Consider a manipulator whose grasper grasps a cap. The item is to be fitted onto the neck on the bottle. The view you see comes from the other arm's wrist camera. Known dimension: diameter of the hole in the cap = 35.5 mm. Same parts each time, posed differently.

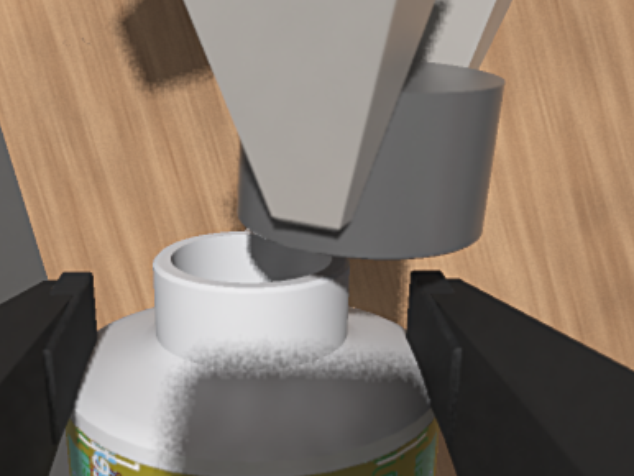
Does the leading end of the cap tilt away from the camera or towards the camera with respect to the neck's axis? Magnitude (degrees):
away, 2°

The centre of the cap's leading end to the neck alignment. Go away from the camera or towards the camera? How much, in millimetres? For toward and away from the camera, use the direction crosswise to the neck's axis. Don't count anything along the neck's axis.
away, 8.2 mm

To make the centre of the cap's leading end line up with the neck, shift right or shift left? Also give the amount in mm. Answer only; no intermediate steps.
left, 18.1 mm

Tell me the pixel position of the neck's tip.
(251, 256)

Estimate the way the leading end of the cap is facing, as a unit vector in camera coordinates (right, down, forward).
[-0.04, 0.93, 0.37]

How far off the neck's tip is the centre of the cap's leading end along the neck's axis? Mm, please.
9.3 mm

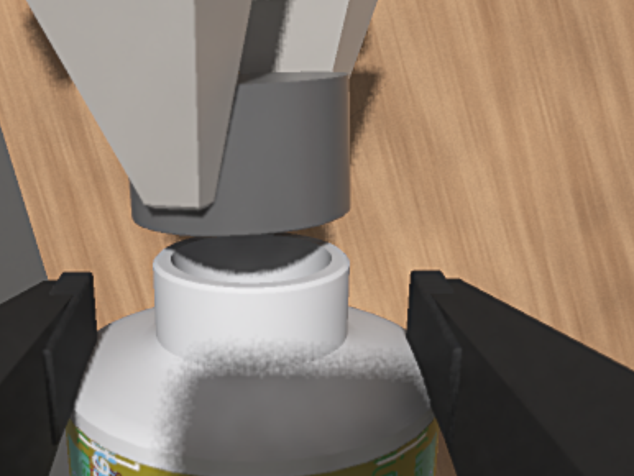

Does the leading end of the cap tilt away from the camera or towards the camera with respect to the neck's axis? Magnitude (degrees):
towards, 3°

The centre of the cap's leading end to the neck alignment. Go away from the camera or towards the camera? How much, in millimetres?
towards, 5.9 mm

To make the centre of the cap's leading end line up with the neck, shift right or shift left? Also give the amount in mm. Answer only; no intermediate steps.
right, 1.7 mm

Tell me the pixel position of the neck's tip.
(251, 256)

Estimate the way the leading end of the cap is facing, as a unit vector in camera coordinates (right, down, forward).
[0.05, 0.96, 0.29]

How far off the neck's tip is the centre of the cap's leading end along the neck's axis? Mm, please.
6.8 mm

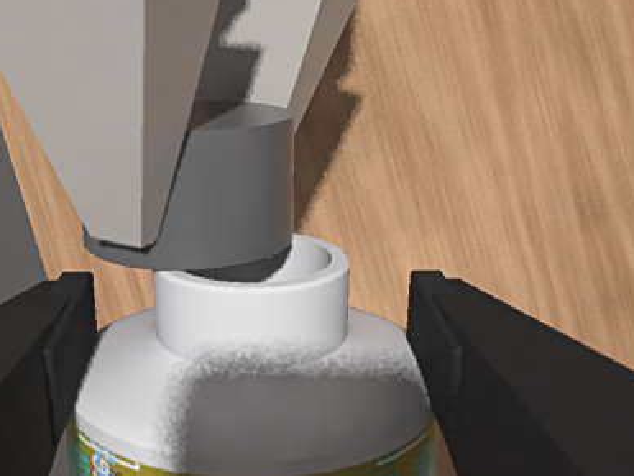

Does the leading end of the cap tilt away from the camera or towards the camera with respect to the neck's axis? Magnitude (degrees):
0°

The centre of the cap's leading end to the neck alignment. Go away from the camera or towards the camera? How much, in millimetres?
towards, 11.6 mm

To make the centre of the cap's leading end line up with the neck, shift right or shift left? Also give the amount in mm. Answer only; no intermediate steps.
right, 11.5 mm

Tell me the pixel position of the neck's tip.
(251, 256)

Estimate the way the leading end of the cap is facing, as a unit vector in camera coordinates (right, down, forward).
[0.01, 0.94, 0.33]

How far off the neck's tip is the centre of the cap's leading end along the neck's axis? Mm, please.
0.1 mm

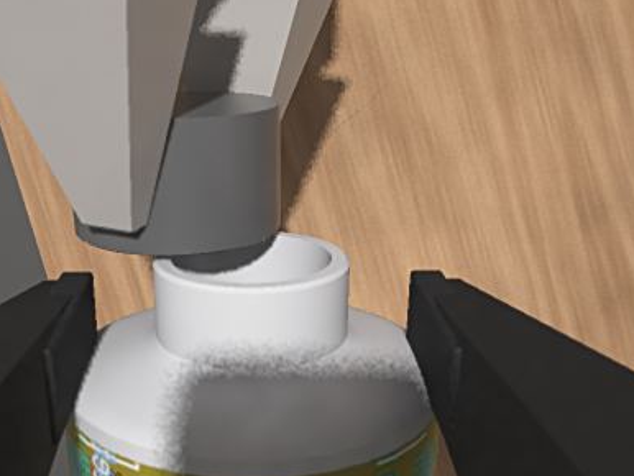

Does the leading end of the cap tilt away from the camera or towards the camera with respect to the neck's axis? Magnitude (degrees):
0°

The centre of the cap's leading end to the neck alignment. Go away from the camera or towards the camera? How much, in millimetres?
towards, 15.7 mm

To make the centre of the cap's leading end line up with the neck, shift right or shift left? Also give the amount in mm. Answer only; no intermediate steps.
right, 13.5 mm

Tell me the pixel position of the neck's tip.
(251, 256)

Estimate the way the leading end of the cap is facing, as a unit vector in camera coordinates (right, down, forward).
[0.01, 0.94, 0.33]

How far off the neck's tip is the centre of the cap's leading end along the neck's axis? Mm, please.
1.6 mm
